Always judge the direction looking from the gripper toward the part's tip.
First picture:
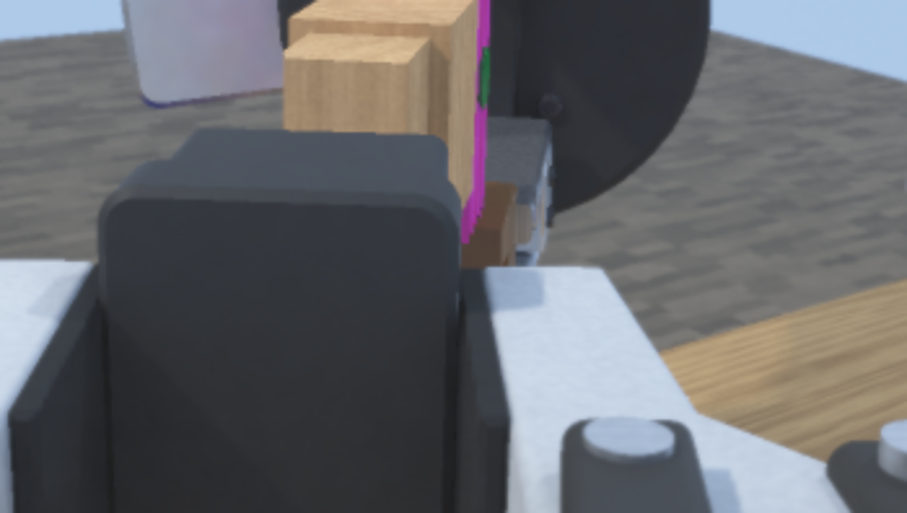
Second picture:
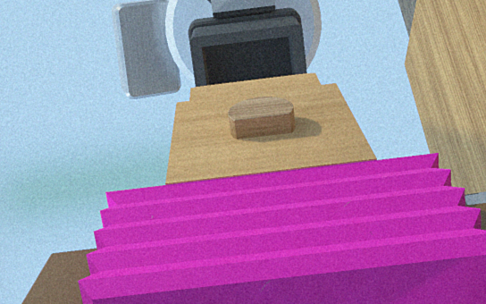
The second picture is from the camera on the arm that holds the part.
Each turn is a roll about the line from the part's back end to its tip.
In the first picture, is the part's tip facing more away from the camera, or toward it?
toward
